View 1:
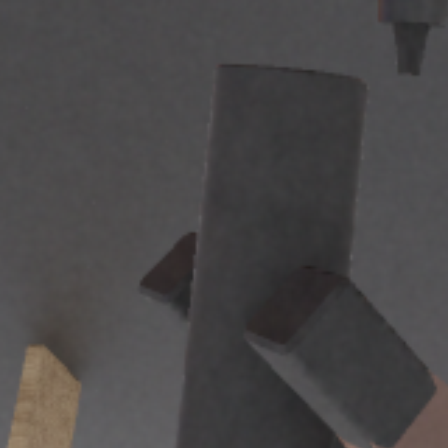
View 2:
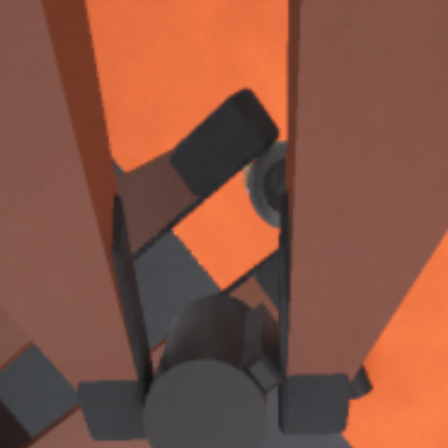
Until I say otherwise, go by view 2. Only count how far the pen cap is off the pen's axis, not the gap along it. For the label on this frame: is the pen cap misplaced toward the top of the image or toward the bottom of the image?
Bottom
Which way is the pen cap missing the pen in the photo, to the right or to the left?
It's missing it to the left.
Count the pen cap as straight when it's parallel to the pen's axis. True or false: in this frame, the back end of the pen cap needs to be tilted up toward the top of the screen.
True
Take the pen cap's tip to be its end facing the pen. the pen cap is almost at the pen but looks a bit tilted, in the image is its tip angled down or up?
its tip is angled up.
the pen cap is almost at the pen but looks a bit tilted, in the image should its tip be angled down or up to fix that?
its tip should be angled down.
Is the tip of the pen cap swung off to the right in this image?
Yes.
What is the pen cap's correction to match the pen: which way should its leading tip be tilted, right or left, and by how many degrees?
Left, 1.6 degrees
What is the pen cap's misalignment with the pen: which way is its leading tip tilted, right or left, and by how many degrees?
Right, 1.6 degrees
